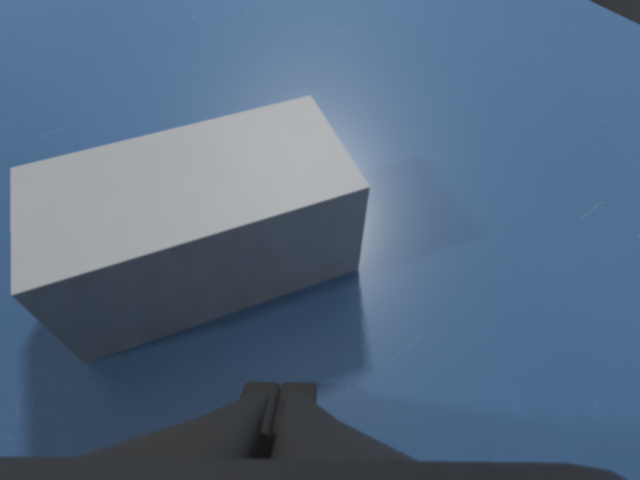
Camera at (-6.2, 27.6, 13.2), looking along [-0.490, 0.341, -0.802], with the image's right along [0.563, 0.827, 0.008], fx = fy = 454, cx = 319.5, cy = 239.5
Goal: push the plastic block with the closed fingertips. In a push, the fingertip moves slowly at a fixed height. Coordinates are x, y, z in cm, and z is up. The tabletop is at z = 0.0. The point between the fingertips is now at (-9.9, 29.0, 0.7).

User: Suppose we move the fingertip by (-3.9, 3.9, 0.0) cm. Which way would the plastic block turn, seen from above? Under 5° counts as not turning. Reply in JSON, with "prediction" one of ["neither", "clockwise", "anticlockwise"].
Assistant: {"prediction": "anticlockwise"}
